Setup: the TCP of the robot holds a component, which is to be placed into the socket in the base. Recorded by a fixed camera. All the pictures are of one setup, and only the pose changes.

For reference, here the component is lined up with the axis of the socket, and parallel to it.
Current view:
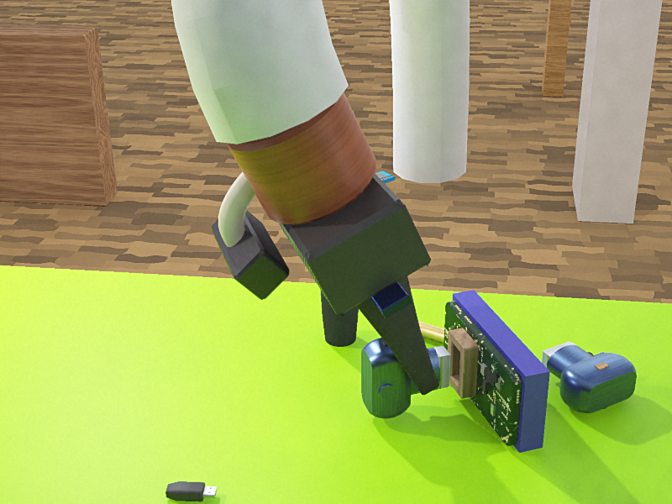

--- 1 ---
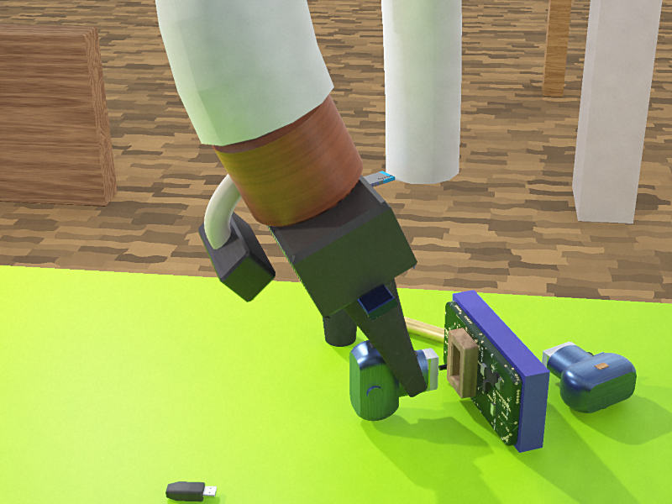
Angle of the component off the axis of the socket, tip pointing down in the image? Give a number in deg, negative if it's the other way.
0
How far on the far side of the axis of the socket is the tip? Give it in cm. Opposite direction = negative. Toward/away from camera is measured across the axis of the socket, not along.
0.00
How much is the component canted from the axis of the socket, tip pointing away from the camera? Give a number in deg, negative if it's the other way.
0
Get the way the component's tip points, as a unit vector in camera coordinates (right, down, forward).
[0.95, -0.15, 0.27]

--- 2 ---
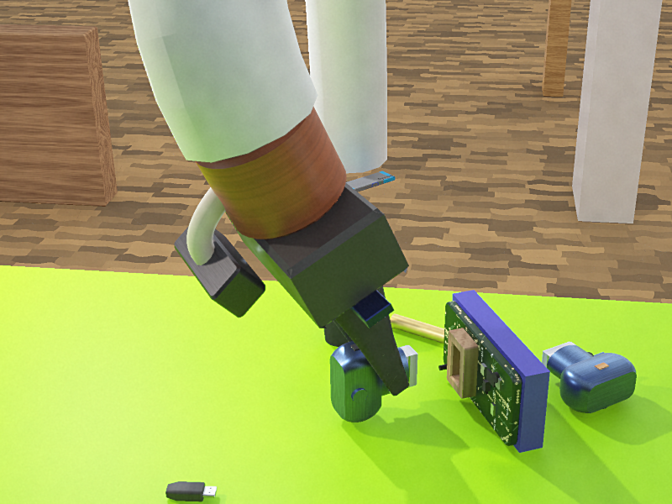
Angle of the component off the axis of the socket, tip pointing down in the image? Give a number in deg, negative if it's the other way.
-5
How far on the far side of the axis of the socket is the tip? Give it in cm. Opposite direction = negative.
0.69
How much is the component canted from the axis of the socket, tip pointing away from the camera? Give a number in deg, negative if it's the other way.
6
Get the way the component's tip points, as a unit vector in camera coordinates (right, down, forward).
[0.90, -0.22, 0.38]

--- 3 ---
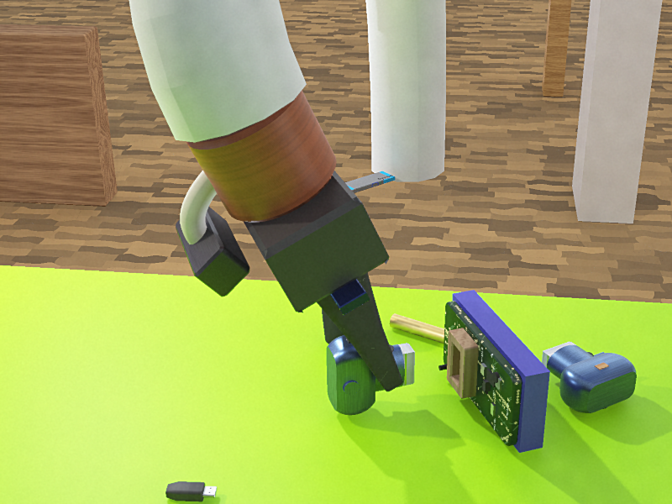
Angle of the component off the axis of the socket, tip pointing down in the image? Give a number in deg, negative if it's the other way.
0
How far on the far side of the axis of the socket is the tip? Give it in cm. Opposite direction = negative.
0.94
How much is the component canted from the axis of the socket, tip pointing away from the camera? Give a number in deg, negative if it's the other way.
0
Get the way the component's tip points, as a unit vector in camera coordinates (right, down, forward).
[0.95, -0.15, 0.27]

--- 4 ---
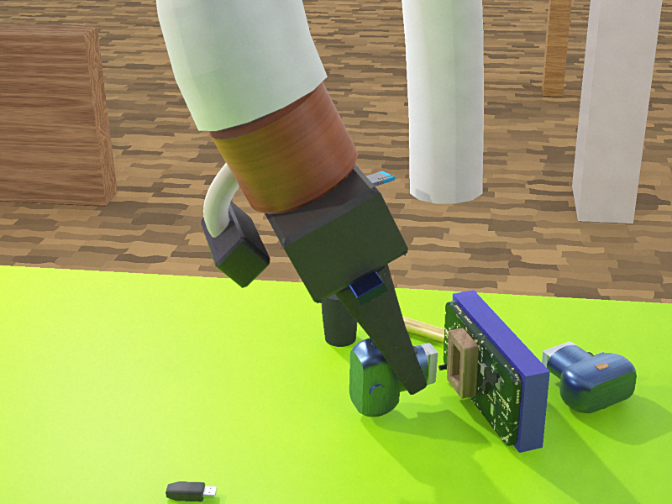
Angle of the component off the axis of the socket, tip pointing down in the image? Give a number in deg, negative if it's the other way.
-3
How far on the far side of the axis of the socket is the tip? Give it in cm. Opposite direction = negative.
0.56
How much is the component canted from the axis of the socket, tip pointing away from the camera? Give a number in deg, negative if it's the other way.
4
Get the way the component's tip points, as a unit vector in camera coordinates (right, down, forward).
[0.92, -0.18, 0.33]
